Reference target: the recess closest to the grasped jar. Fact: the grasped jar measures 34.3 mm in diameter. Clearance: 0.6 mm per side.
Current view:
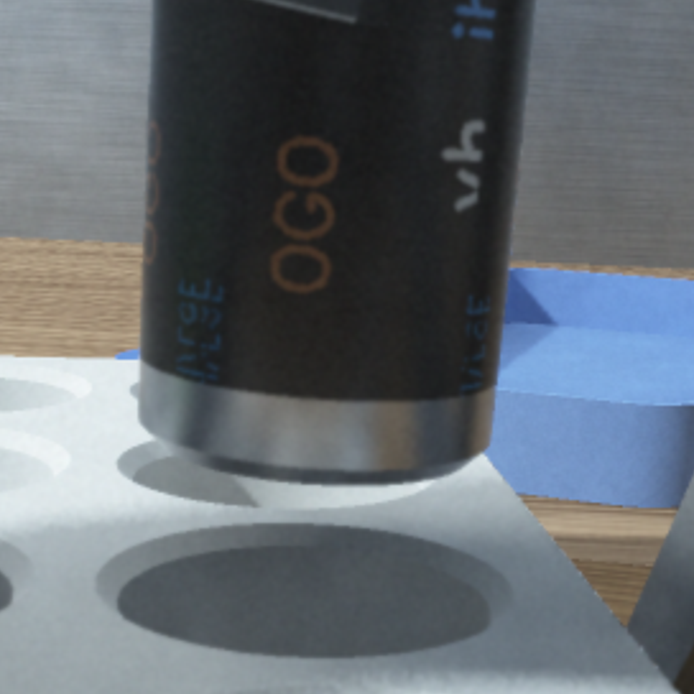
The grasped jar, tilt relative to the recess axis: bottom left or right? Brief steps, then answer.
Bottom at (313, 444)
30 mm back along its center line: (335, 128)
If it were straight, that would be at (326, 127)
The difference has a component of 9.6 px right
At about 10.86 px/mm, that's 9.6 / 10.86 = 0.9 mm
Its top leans asin(0.9 / 30) = 2° that way, so its bottom points left
Answer: left
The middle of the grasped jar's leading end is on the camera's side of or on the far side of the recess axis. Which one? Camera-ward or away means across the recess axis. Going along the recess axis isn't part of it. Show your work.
Bottom at (313, 444), recess at (305, 581)
Gap along the axis ≈ 11.7 mm
Pushed straight in, it lands at (309, 558)
Its miss has a component of 23.1 px away from the camera
Scale that way ≈ 3.19 px/mm
Offset = 23.1 / 3.19 = 7.2 mm
Answer: far side
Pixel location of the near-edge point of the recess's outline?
(303, 649)
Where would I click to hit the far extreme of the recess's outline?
(308, 528)
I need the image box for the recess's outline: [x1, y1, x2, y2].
[117, 528, 492, 648]
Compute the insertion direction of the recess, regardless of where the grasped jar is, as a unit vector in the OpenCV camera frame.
[-0.04, 0.96, 0.27]
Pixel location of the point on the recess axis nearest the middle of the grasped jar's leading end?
(310, 462)
